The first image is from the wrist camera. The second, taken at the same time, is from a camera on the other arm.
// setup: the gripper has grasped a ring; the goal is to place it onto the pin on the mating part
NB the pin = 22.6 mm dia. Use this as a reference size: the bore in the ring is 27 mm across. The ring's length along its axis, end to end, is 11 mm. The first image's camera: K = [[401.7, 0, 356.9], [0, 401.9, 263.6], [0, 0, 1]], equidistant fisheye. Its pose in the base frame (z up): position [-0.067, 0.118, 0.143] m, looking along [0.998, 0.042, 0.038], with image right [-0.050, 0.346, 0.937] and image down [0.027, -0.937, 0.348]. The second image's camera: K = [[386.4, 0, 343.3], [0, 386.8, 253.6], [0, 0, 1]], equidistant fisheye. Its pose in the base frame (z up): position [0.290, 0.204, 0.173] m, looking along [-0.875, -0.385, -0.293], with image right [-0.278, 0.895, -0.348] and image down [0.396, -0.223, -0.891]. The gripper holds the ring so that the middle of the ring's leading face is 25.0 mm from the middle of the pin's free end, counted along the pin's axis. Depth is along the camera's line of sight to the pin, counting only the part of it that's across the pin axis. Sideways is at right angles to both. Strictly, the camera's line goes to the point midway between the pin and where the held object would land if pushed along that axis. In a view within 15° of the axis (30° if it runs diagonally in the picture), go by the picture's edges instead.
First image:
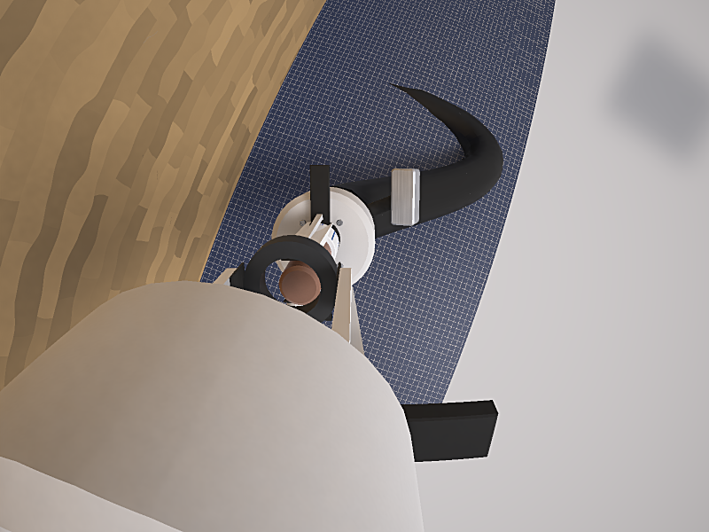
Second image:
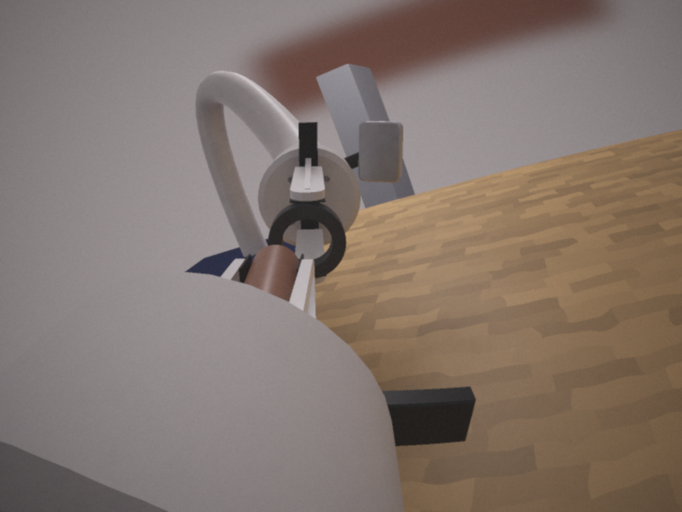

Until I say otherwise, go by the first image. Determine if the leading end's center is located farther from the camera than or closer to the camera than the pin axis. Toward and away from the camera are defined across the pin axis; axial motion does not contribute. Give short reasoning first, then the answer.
The first image: leading end at [293, 279], pin at [298, 287]
The second image: leading end at [307, 243], pin at [276, 266]
Let g be the gap along the axis, d the offset away from the first image's camera, and s the offset to the right in the first image
s ≈ -3.9 mm
In the first image it looks -2.3 mm out along the axis: 0.42 g + 0.91 d + 0.02 s = -2.3
In the second image it looks 15.3 mm out along the axis: 0.36 g - 0.63 d + 0.68 s = 15.3
Solving: g = 25.2 mm, d = -14.1 mm
Answer: Closer
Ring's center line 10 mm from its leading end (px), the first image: [290, 287]
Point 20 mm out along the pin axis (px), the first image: [291, 303]
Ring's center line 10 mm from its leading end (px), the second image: [307, 237]
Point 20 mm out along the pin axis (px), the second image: [279, 252]
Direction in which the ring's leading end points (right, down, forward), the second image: [0.08, 0.36, -0.93]
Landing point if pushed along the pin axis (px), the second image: [306, 259]
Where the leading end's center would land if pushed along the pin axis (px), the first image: [302, 261]
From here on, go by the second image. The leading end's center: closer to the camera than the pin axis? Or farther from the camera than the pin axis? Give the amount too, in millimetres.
Closer, 5.2 mm
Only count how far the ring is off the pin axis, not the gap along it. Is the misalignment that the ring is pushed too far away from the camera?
No
